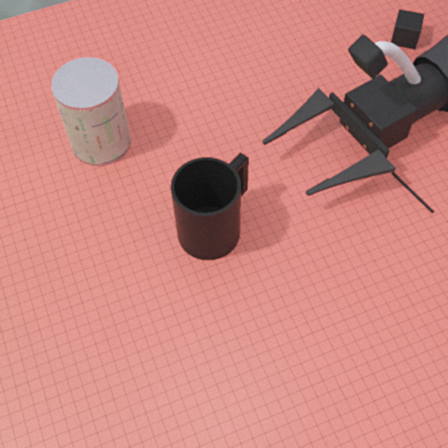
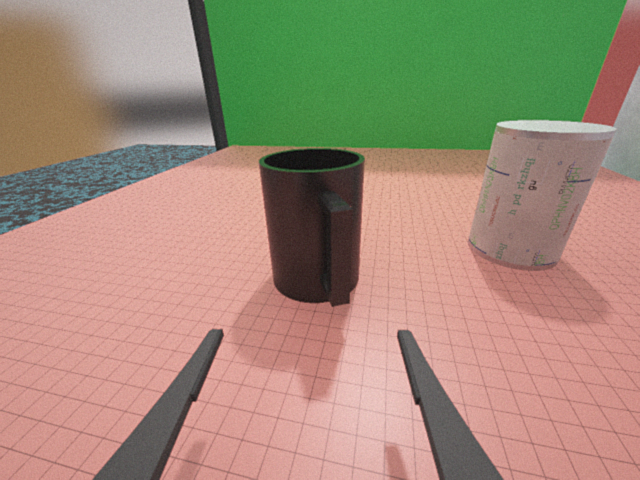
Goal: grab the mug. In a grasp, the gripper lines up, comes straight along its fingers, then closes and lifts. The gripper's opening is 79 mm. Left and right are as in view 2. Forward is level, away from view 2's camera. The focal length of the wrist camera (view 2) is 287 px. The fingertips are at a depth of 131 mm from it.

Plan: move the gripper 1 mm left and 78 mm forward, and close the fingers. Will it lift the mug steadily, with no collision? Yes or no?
Yes

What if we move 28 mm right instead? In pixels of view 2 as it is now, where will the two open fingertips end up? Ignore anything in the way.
[284, 330] and [459, 330]

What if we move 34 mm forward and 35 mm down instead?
[250, 331] and [377, 332]

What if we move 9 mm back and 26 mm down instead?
[228, 385] and [395, 387]

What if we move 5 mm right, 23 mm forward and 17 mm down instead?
[250, 322] and [392, 322]

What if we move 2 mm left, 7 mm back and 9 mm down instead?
[217, 358] and [393, 359]

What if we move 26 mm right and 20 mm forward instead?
[284, 301] and [438, 301]

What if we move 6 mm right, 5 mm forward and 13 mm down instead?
[243, 343] and [403, 344]

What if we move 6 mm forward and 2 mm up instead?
[226, 318] and [394, 318]
